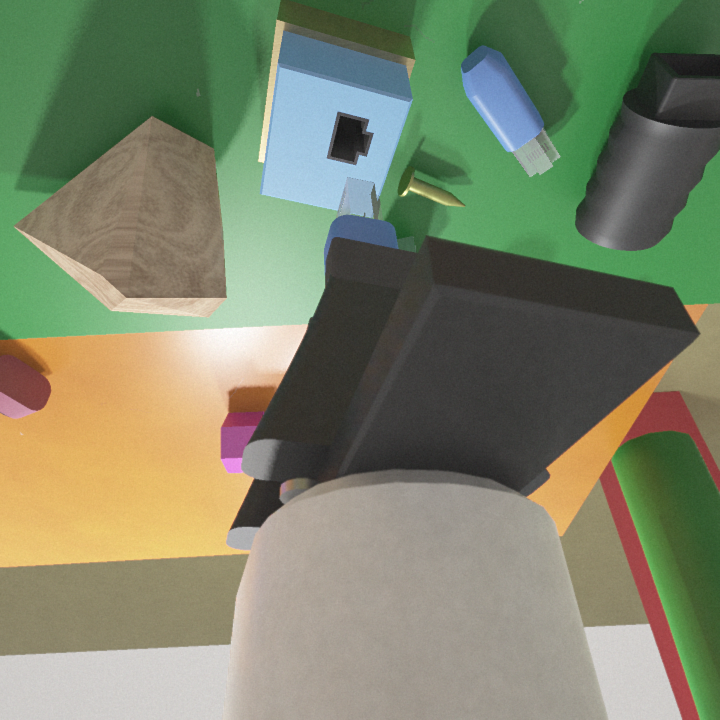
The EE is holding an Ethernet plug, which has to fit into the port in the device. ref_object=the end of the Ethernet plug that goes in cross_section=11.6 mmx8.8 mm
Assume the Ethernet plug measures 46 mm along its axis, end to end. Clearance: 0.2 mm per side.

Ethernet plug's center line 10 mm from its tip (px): [357, 226]

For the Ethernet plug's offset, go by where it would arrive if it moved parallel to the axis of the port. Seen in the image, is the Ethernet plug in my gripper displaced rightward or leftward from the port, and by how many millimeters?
Rightward, 1.4 mm

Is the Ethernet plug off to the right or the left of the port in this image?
The right

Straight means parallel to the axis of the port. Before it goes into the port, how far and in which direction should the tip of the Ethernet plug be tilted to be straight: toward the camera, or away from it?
2° away from the camera
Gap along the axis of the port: 27.6 mm
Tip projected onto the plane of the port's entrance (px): [352, 140]
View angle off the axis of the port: 28 degrees
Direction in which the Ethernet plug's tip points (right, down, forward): [-0.08, -0.80, 0.59]
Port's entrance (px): [347, 139]
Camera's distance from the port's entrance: 15.4 cm
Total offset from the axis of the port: 1.5 mm
